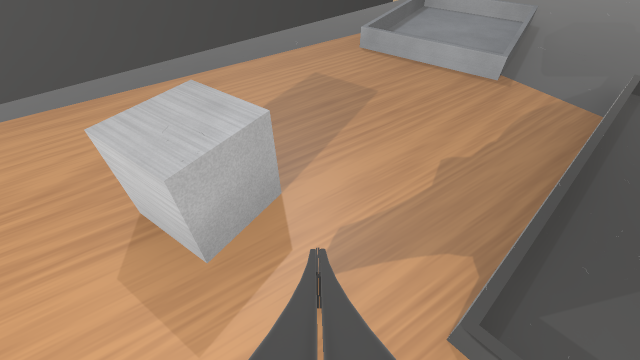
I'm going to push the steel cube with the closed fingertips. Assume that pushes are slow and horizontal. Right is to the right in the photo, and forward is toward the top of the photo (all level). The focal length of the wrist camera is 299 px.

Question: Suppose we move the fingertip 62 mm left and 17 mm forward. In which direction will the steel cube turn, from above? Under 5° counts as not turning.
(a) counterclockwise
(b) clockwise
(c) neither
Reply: b
